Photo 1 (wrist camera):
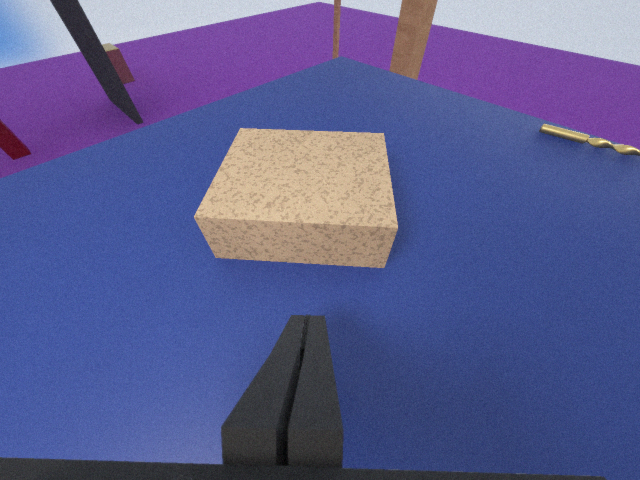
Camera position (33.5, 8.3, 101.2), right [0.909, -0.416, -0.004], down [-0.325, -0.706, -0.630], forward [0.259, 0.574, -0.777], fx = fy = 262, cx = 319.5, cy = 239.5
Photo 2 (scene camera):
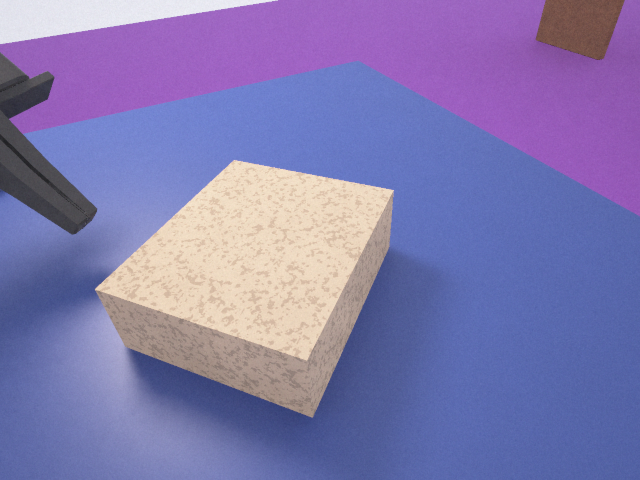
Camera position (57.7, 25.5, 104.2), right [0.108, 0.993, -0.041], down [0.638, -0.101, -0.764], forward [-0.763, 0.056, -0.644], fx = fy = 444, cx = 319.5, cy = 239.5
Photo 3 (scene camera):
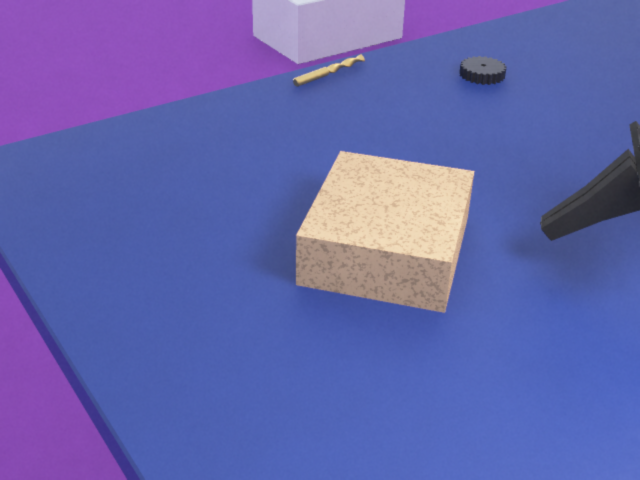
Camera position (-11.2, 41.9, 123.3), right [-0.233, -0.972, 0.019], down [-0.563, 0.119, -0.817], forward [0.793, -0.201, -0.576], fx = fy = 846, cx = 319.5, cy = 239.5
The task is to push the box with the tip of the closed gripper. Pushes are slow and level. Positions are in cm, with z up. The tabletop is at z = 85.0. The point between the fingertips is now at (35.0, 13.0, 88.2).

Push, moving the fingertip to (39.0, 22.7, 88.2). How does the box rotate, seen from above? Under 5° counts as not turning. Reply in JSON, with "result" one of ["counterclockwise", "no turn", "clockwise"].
{"result": "no turn"}

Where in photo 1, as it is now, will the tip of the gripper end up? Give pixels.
(307, 189)
